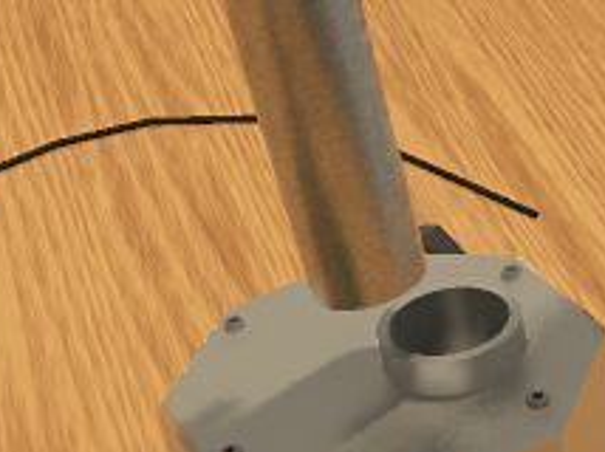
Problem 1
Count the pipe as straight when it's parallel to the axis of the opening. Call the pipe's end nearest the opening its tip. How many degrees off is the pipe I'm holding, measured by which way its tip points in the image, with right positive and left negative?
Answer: 4°
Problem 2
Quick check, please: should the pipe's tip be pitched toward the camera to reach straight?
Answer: No
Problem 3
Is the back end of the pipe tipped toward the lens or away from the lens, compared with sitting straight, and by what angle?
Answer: Away from the lens, 3°
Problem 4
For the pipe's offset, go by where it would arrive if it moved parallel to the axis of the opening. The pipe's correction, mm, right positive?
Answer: 12.8 mm
